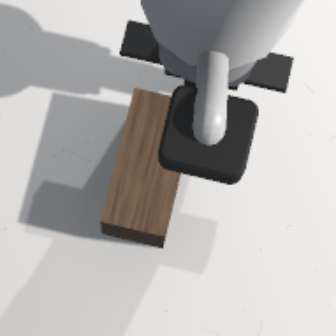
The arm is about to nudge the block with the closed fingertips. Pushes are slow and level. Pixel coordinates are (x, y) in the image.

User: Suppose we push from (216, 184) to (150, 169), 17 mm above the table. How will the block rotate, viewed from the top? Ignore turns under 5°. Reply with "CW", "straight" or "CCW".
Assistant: straight

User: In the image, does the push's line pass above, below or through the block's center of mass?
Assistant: Through it

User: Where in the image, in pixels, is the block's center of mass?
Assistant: (148, 169)
